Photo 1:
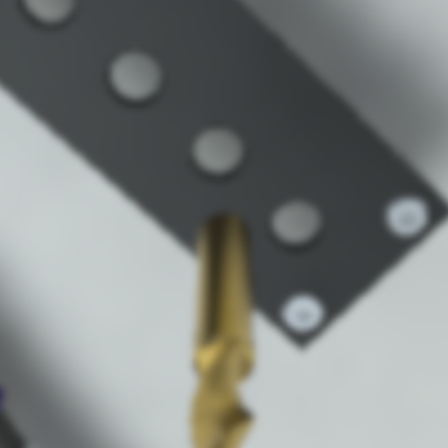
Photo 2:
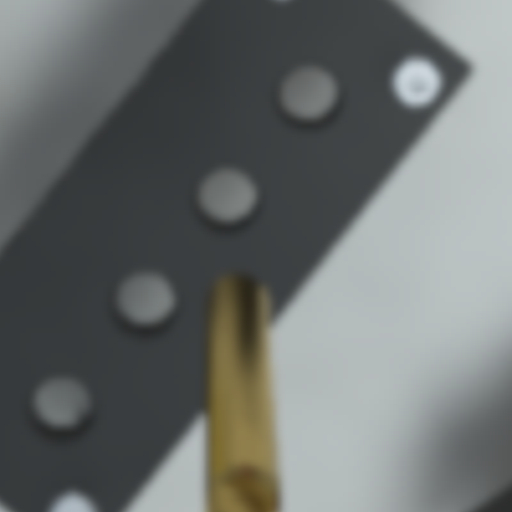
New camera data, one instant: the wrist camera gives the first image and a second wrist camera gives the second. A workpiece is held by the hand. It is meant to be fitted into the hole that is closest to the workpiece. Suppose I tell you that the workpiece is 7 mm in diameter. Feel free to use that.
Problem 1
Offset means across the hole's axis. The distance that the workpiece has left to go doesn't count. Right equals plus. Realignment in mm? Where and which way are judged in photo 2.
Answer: -1.9 mm
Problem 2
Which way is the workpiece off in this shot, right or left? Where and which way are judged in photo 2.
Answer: It's off to the right.
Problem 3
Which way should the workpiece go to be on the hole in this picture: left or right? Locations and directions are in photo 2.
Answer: left
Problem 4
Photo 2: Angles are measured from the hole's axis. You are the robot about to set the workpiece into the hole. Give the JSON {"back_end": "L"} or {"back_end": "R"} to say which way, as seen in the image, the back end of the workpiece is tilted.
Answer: {"back_end": "R"}
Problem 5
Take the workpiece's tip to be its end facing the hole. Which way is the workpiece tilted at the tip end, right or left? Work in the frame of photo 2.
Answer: Left
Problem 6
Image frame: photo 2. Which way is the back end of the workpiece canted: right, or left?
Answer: It's canted right.
